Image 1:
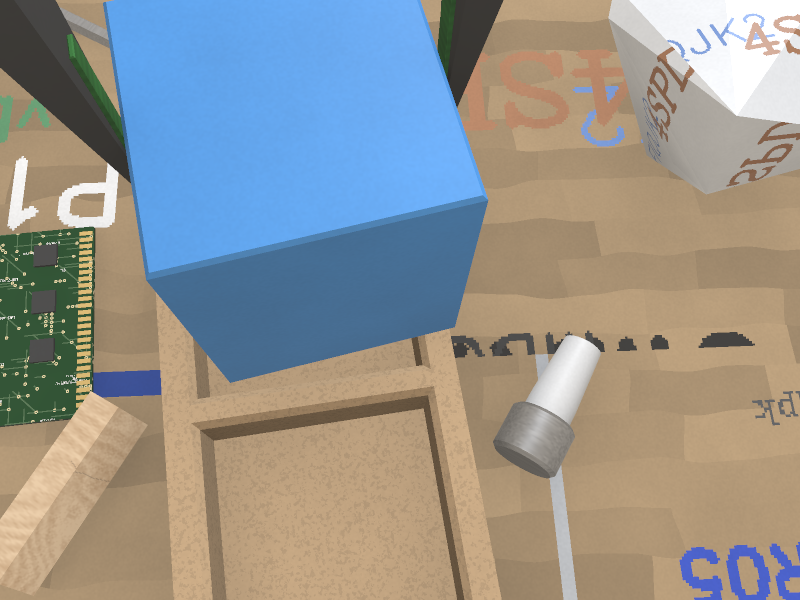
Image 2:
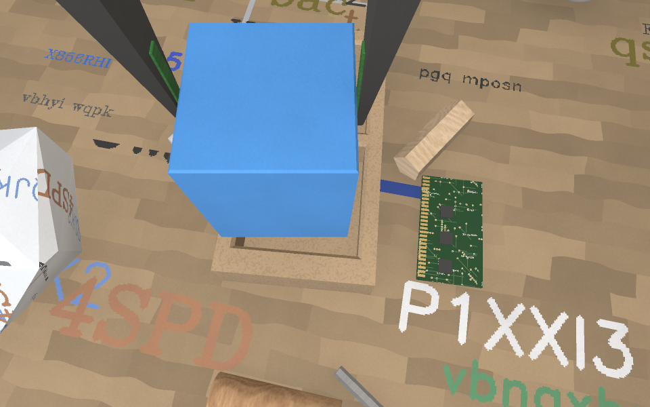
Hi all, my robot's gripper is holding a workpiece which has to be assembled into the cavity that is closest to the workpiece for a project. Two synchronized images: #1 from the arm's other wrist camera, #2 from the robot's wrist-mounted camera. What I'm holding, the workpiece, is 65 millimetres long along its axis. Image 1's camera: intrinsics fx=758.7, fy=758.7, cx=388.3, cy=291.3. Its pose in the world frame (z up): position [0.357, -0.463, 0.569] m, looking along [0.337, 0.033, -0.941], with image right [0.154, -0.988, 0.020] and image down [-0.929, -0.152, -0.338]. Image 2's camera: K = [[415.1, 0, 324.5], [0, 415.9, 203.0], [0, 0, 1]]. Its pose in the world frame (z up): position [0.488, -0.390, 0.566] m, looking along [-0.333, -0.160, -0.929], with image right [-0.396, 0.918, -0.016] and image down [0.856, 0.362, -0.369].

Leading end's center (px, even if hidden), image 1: x=319, y=253
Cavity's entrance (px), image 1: x=297, y=275
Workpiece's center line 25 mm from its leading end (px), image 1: x=308, y=205
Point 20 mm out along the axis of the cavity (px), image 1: x=289, y=244
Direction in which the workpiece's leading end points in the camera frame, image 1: [0.00, 0.35, 0.94]
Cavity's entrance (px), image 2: x=302, y=192
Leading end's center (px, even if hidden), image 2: x=286, y=179
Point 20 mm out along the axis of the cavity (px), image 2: x=299, y=173
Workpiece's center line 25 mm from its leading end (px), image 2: x=280, y=153
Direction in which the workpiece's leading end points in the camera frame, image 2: [0.00, 0.35, 0.94]
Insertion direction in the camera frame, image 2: [0.02, 0.37, 0.93]
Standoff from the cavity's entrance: 13 mm
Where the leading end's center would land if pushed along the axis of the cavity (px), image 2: x=289, y=191
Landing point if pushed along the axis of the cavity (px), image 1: x=322, y=272

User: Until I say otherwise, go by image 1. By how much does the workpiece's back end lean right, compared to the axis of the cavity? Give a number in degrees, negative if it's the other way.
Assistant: -0.9

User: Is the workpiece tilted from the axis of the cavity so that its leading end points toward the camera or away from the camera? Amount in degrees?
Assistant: Toward, 1.1°

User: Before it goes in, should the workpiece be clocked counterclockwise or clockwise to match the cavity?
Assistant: clockwise

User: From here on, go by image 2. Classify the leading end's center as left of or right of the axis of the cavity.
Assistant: Left

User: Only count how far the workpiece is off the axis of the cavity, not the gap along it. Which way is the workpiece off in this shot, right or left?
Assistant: It's off to the left.

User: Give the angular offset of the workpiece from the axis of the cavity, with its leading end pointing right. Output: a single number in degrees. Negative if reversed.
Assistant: -0.7
